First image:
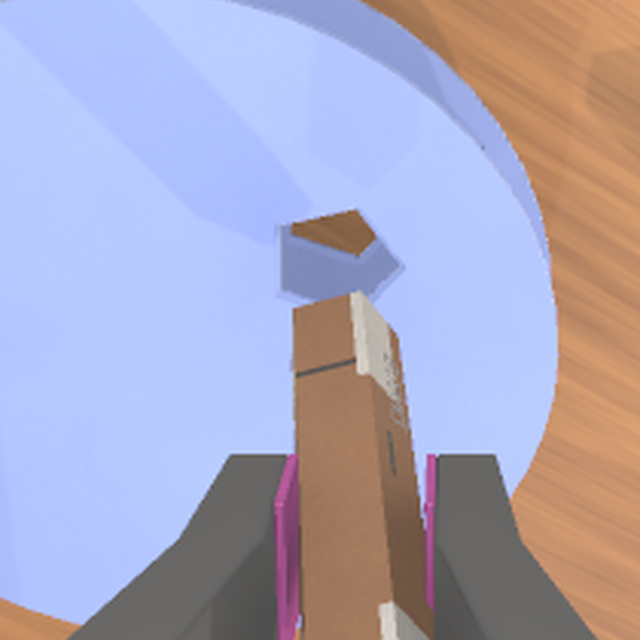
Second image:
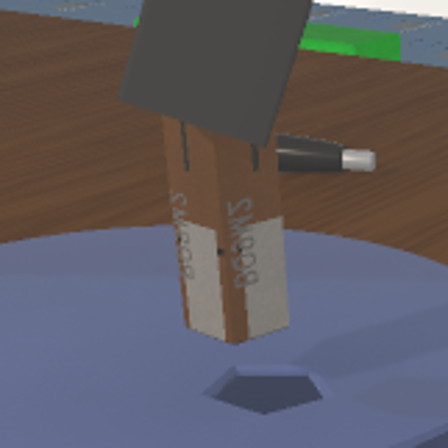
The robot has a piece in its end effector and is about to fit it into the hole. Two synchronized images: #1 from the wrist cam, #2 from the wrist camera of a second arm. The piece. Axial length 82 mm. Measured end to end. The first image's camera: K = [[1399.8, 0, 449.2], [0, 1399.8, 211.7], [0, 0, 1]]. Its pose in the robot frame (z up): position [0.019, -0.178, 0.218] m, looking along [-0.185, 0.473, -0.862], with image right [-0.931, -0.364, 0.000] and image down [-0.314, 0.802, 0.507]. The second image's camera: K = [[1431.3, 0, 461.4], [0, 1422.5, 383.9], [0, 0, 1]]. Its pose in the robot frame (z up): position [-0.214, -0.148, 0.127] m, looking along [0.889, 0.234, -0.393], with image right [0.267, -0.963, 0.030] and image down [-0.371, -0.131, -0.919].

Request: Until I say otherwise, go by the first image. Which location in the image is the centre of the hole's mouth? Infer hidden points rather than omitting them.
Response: (333, 264)
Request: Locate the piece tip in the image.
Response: (339, 332)
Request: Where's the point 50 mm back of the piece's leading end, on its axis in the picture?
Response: (359, 582)
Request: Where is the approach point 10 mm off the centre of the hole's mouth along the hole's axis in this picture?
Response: (329, 299)
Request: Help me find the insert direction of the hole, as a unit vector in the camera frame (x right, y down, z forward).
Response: [0.00, -0.51, 0.86]
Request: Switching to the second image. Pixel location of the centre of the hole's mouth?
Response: (269, 386)
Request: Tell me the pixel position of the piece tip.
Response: (239, 321)
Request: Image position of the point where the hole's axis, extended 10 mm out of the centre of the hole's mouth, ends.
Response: (267, 331)
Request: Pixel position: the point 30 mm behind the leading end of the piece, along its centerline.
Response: (224, 149)
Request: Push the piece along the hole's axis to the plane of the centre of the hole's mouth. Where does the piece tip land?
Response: (241, 390)
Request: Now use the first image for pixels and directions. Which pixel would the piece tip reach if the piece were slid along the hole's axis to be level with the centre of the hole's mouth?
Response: (344, 288)
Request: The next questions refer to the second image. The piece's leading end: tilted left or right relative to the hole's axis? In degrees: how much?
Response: Right, 3°
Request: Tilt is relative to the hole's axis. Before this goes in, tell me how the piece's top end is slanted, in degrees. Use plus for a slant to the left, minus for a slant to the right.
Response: +3°
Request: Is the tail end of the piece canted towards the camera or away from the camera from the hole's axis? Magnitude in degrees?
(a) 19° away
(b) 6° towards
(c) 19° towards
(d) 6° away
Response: b
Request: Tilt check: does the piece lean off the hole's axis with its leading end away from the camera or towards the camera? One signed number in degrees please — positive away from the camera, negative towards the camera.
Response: 6
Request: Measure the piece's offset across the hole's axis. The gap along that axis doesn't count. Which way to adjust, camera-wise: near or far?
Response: Far.
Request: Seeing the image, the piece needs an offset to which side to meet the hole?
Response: The right
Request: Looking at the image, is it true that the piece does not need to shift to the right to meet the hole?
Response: No
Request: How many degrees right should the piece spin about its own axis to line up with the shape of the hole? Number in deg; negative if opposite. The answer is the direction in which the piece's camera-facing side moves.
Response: 1
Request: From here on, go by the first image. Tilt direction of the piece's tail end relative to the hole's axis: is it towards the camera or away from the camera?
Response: Away
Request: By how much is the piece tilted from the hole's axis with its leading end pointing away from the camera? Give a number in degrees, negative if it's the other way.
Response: -2
